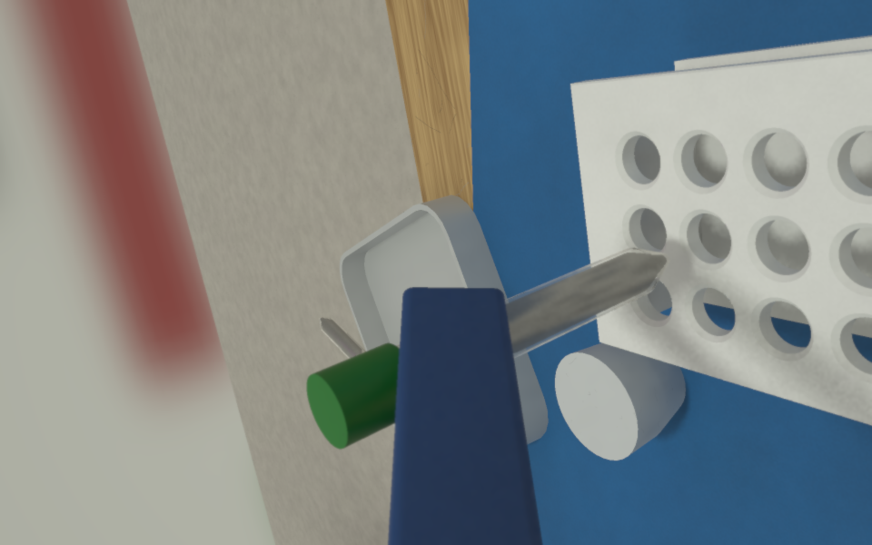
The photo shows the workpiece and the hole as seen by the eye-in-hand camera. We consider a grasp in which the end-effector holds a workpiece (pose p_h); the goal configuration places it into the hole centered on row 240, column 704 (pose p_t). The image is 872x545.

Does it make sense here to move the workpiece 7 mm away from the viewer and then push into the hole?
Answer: No. That move goes the wrong way. Tilt the workpiece's tail end 3.1° away from the viewer, pivoting on its tip. Shift the workpiece 7 mm toward the viewer. Then guide it straight in.
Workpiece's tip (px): (664, 258)
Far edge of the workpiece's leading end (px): (660, 260)
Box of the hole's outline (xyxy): [683, 214, 727, 265]
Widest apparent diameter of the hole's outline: 53 px
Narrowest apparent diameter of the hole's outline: 42 px
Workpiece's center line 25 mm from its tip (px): (585, 294)
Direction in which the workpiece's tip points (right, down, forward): [0.80, -0.30, 0.53]
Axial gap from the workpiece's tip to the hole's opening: 5 mm
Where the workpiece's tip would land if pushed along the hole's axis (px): (680, 252)
